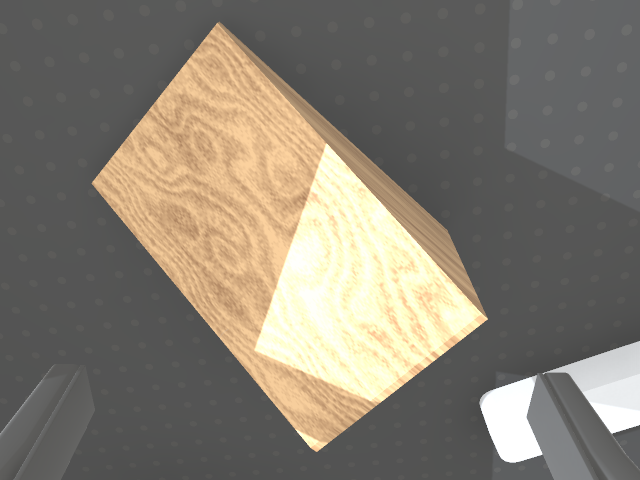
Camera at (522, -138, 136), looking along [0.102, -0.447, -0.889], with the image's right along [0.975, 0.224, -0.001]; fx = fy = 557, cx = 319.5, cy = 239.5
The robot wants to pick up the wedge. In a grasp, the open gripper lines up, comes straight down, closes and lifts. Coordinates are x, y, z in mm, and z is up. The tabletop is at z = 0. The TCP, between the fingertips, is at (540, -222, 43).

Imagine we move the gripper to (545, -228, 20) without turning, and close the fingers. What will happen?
It slips out as the fingers close.

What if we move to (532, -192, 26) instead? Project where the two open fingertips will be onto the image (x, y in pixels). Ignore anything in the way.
(90, 225) and (529, 234)

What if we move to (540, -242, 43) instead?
(87, 448) and (499, 455)

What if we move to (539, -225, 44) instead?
(87, 398) and (527, 405)
